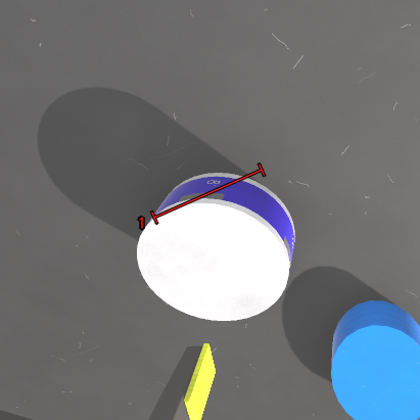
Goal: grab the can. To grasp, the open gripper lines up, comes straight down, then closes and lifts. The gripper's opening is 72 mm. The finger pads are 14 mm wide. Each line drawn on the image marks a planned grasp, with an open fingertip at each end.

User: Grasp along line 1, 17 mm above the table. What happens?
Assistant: A finger hits the can on the way in.
